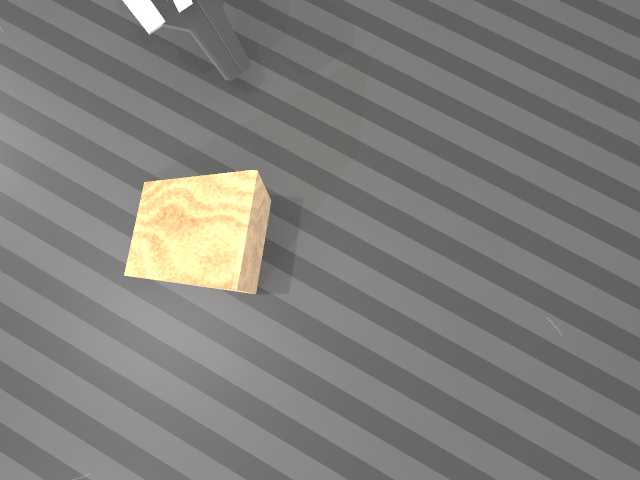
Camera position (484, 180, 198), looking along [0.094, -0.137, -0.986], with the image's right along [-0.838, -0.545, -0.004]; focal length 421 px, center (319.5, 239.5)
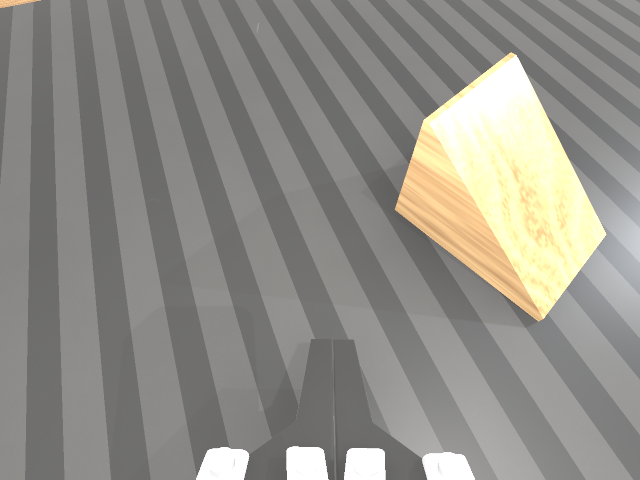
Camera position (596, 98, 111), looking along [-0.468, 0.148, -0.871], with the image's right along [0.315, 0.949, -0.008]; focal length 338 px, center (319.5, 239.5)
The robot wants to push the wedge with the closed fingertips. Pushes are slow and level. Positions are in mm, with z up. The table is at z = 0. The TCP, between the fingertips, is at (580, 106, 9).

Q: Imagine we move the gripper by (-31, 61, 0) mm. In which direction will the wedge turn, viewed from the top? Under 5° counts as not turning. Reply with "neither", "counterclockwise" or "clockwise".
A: neither

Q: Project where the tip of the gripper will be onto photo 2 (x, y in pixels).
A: (465, 218)

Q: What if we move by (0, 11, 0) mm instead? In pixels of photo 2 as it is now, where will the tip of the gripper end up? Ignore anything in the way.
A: (368, 347)
